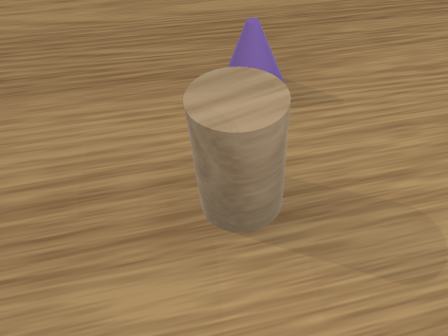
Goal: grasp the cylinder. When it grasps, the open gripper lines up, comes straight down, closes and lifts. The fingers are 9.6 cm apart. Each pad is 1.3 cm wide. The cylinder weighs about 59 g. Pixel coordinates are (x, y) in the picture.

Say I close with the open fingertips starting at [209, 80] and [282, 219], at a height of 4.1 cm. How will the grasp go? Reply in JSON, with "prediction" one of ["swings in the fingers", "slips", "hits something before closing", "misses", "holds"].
{"prediction": "holds"}
